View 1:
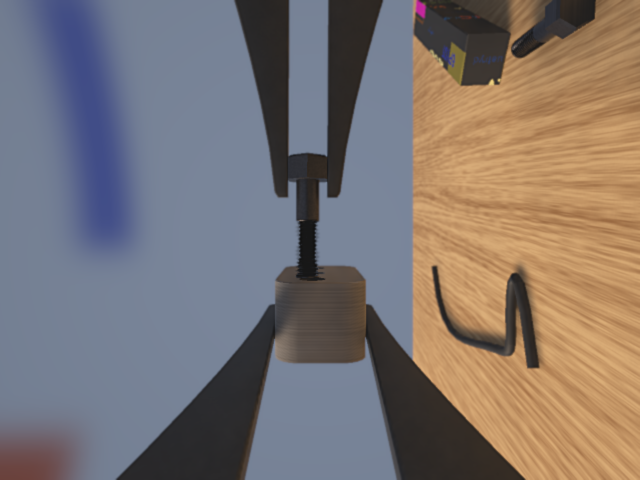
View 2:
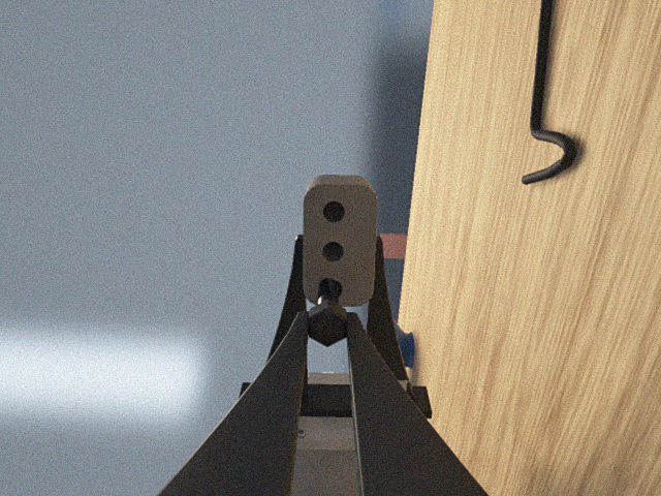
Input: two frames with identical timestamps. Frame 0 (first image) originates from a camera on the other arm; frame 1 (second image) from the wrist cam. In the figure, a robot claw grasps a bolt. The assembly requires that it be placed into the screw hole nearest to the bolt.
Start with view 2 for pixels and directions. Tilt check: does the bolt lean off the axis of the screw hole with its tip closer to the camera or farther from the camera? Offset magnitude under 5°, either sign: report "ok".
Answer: ok
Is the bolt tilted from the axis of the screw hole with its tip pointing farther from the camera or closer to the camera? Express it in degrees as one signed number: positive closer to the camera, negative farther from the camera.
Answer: -2
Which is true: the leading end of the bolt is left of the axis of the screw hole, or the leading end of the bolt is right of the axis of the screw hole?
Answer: Left
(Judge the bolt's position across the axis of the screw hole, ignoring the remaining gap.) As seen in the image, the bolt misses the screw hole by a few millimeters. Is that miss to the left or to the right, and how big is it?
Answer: To the left, 1.7 mm
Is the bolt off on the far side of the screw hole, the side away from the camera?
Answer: No
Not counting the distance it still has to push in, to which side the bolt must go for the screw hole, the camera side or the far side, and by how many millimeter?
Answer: To the far side, 1.5 mm.
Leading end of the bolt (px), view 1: [307, 277]
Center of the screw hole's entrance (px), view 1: [312, 279]
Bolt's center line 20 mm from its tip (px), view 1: [307, 216]
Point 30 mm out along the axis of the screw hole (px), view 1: [312, 185]
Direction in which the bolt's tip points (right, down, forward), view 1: [-0.01, 1.00, 0.00]
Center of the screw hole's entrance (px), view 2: [332, 289]
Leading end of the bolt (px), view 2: [328, 286]
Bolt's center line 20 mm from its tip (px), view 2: [327, 305]
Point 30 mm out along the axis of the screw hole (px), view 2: [332, 323]
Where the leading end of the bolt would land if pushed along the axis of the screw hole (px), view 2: [328, 286]
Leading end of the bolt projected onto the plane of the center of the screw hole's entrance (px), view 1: [307, 278]
